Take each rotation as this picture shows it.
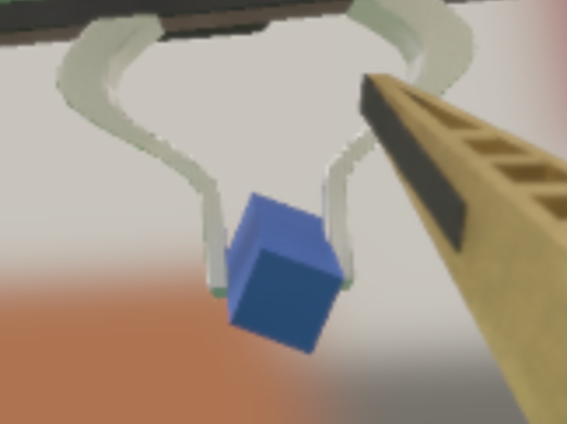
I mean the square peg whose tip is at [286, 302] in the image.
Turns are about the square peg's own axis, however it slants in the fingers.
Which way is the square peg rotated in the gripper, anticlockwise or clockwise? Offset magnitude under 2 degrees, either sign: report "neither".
Clockwise
